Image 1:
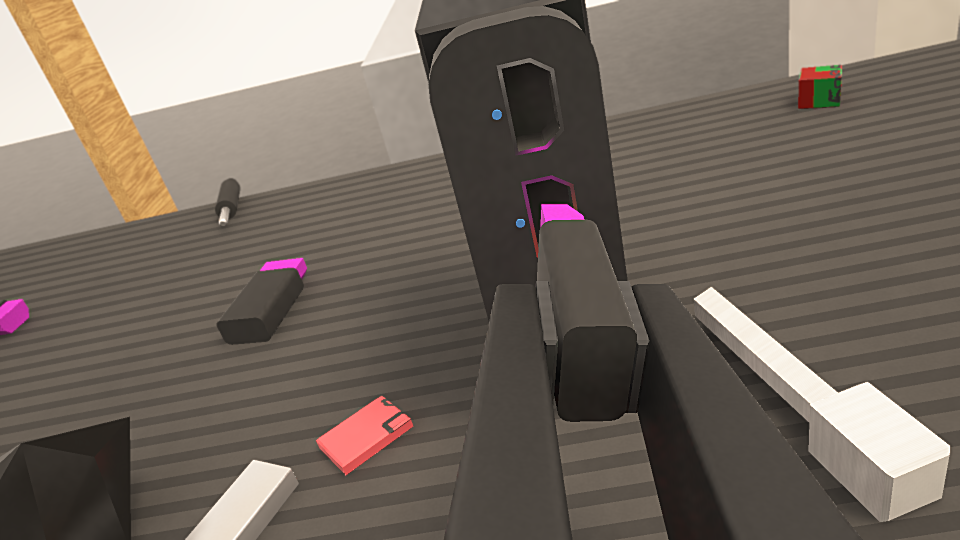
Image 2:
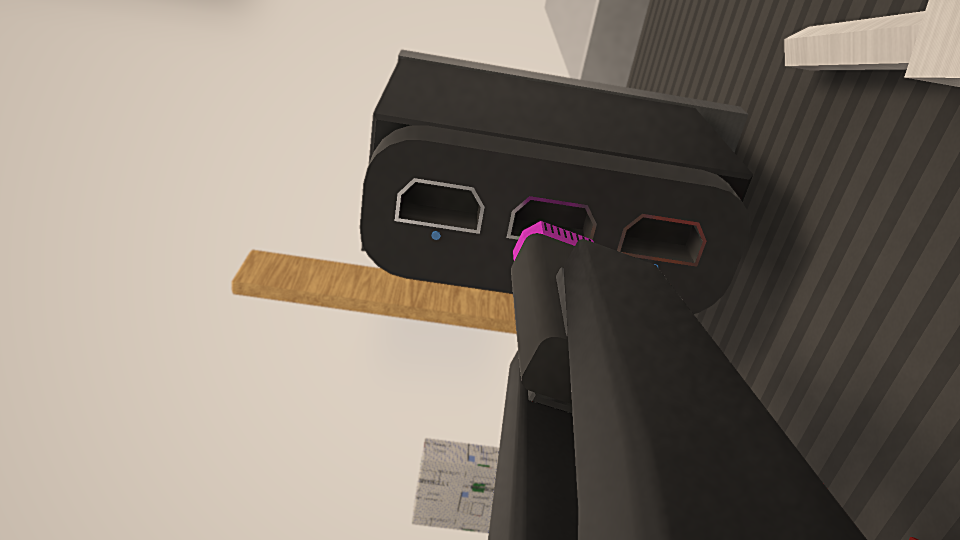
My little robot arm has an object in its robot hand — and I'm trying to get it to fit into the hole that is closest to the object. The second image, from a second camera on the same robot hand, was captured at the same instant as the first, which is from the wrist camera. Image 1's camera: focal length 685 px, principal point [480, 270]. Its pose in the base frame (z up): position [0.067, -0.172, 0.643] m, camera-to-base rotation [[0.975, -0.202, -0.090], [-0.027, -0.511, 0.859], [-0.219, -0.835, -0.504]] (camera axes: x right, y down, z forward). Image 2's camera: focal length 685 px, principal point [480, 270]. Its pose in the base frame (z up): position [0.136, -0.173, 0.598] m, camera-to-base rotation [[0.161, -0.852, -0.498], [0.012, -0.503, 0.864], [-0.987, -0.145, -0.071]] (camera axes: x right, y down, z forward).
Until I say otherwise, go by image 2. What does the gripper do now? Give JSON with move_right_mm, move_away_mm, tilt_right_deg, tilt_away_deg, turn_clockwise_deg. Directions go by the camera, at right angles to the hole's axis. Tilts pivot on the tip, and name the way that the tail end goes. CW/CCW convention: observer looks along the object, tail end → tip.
{"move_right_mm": -0.1, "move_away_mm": 0.0, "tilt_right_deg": -1, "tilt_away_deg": 0, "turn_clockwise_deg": -13}

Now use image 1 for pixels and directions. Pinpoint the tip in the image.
[560, 240]

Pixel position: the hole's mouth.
[553, 215]

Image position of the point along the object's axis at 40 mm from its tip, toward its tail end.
[592, 363]

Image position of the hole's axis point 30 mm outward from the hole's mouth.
[572, 287]

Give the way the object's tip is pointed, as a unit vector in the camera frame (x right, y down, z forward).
[-0.03, -0.53, 0.85]

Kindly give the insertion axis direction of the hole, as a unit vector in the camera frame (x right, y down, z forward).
[-0.03, -0.51, 0.86]

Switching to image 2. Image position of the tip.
[558, 246]

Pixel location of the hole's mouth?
[553, 222]

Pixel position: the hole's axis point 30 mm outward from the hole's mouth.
[566, 294]

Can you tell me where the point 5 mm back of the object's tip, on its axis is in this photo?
[560, 258]

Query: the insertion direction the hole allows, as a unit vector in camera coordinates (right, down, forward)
[0.01, -0.50, 0.86]

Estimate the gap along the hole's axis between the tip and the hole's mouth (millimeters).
11.5 mm

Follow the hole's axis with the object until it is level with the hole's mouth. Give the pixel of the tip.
[553, 222]

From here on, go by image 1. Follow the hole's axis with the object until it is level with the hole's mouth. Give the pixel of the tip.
[553, 216]
